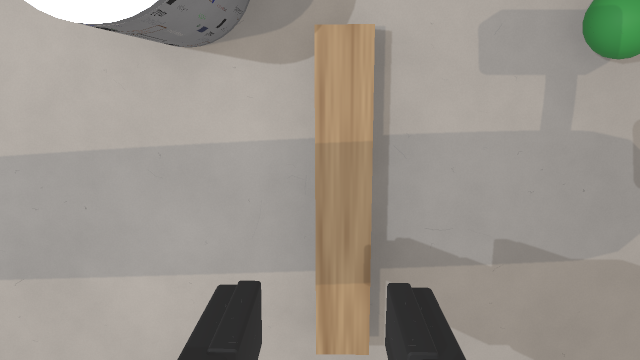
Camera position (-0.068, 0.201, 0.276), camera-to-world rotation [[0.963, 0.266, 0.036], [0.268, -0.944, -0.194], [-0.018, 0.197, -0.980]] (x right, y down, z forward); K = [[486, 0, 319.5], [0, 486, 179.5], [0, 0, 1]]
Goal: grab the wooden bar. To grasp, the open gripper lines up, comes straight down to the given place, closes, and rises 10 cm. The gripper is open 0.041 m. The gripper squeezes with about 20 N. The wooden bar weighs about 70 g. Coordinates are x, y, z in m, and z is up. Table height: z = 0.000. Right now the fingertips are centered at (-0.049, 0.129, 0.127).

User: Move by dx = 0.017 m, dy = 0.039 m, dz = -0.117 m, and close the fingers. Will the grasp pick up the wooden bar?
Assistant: No.

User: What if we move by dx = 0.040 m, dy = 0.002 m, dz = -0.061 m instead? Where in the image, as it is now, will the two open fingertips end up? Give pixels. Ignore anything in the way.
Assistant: (364, 270) and (455, 271)

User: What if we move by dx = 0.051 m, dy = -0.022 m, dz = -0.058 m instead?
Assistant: (374, 325) and (463, 326)

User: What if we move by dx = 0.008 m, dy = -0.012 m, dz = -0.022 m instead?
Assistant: (281, 320) and (389, 321)

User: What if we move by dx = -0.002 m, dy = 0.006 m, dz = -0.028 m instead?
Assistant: (270, 263) and (377, 264)

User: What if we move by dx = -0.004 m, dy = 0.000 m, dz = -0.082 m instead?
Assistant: (276, 234) and (359, 235)

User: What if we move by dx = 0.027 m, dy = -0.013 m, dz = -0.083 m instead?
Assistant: (328, 273) and (409, 274)

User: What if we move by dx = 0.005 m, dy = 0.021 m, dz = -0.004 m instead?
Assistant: (293, 254) and (418, 255)

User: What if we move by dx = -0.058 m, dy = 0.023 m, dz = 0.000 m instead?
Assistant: (102, 200) and (230, 201)
